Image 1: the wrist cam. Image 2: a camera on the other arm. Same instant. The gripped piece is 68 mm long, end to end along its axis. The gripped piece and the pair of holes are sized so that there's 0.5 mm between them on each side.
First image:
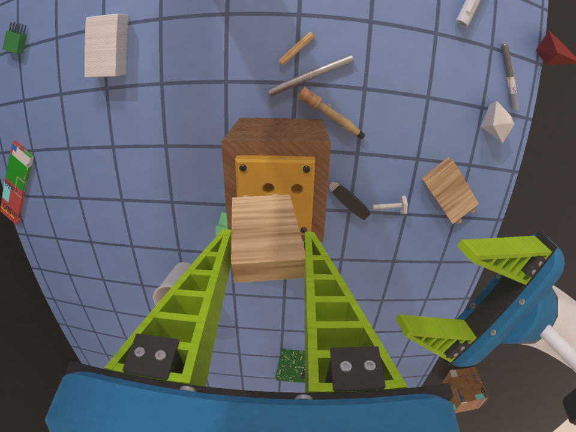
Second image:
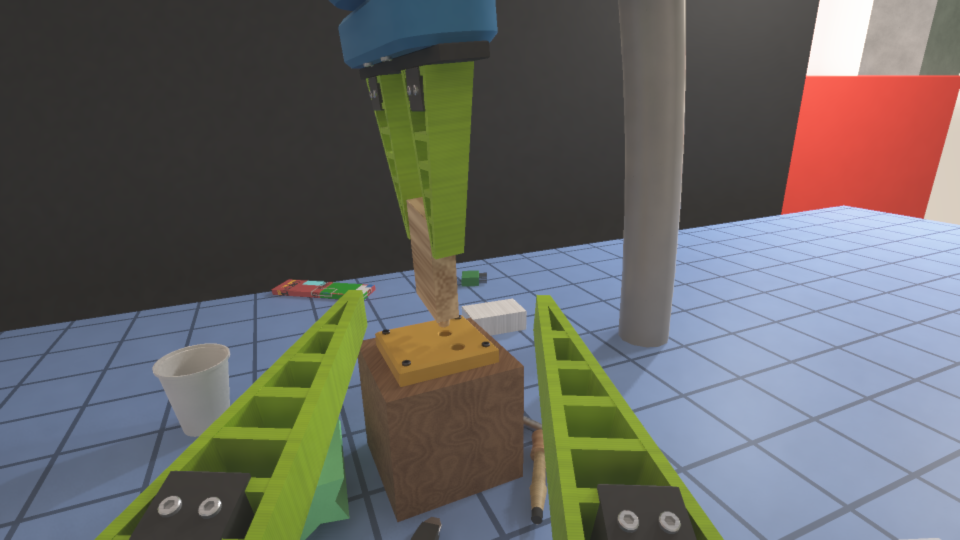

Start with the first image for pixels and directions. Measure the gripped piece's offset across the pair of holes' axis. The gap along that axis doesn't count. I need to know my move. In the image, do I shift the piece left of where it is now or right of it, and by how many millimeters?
Right of it, 13 mm
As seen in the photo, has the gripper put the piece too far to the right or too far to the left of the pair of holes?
It has put it too far to the left.
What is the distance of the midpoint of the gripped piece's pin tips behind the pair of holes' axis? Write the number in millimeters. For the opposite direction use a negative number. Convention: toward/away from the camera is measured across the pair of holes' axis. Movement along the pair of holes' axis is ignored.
4
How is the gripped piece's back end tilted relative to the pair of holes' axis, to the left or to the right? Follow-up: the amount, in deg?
Right, 10 deg
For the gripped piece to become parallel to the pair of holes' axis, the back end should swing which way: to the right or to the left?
Left
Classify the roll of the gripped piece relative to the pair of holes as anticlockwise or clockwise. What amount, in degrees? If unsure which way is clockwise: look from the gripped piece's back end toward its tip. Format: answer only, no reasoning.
0 deg
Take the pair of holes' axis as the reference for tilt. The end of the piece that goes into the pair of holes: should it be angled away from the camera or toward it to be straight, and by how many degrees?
Away from the camera, 3°
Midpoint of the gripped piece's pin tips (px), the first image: [260, 198]
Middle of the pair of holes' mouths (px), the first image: [282, 189]
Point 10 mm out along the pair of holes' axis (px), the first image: [281, 195]
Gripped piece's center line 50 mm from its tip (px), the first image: [266, 247]
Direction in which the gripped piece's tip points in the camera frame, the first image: [-0.13, -0.55, 0.82]
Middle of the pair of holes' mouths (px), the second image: [451, 339]
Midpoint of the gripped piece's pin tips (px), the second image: [437, 316]
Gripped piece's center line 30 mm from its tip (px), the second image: [434, 272]
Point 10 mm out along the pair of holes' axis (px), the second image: [450, 323]
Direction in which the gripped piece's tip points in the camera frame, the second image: [0.03, 0.87, 0.48]
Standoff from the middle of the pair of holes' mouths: 10 mm
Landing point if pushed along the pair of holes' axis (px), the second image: [438, 331]
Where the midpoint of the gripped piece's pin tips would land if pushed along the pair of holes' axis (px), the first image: [261, 192]
